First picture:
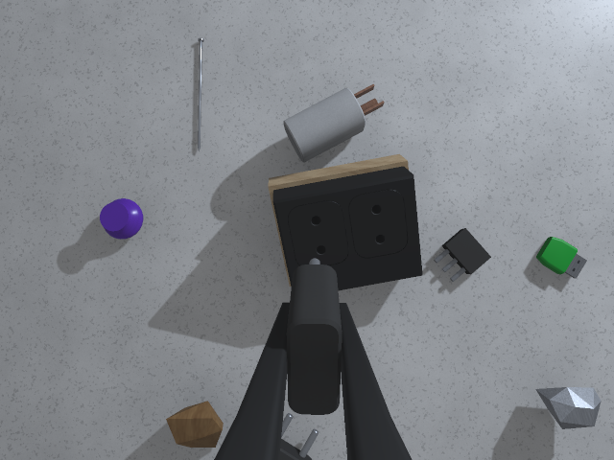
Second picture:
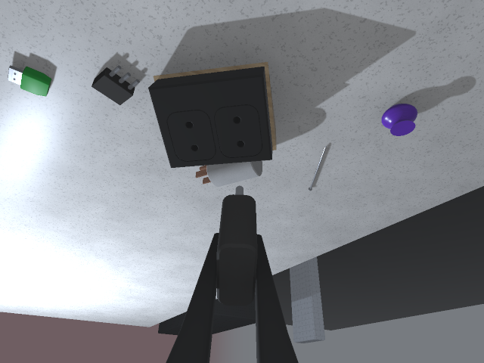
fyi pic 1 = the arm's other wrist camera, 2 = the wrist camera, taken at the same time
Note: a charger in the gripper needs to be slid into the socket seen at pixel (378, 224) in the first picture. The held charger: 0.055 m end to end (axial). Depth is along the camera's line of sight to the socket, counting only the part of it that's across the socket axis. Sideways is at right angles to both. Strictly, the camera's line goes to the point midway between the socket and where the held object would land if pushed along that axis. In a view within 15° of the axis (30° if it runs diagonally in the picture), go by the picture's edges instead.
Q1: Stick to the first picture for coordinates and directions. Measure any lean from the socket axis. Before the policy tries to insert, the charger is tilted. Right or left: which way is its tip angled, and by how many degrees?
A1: Right, 4 degrees

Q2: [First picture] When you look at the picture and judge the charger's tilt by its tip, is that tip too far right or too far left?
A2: The tip is too far right.

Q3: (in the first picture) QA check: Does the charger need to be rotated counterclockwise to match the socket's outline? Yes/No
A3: Yes

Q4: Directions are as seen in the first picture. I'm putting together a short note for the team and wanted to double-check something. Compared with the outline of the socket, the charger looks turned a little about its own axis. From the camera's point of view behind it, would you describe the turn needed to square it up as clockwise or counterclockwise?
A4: Counterclockwise

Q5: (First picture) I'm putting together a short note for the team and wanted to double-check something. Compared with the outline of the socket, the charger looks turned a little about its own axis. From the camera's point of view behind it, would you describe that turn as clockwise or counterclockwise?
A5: Clockwise

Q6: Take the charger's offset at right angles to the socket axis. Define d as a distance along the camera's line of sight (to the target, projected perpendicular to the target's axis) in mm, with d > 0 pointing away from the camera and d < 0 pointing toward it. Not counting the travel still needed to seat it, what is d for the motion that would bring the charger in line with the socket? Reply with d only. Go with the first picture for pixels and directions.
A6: 18.1

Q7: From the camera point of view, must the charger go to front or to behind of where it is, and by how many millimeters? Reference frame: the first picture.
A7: To behind, 18.1 mm

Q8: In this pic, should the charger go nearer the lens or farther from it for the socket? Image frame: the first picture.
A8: Farther

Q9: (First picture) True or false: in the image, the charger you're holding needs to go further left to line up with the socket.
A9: False

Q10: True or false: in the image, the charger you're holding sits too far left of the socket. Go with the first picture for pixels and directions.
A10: True
